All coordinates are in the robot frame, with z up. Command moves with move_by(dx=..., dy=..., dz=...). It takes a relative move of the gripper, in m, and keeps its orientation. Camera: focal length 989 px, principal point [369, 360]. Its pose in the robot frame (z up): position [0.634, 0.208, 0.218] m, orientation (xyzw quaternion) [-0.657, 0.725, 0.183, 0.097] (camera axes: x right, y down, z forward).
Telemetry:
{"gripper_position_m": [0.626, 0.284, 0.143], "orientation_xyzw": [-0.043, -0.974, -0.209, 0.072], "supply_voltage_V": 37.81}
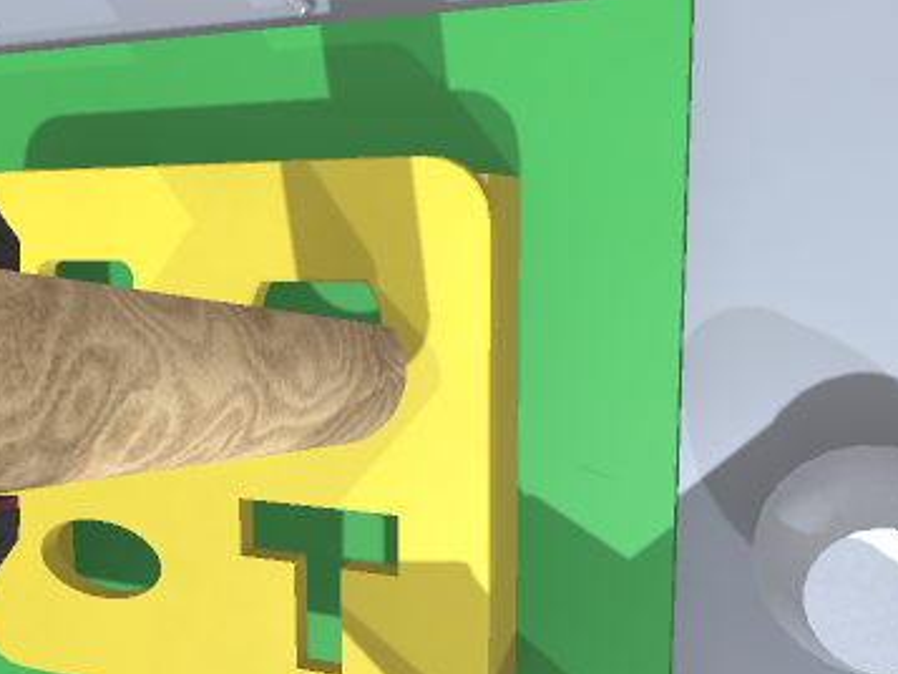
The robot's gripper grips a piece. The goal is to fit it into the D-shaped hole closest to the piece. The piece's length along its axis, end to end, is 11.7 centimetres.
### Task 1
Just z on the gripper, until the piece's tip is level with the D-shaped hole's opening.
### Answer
move_by(dx=0.000, dy=0.000, dz=-0.017)
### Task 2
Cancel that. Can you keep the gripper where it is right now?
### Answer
move_by(dx=0.000, dy=0.000, dz=0.000)
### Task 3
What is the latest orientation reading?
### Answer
[-0.043, -0.974, -0.209, 0.072]
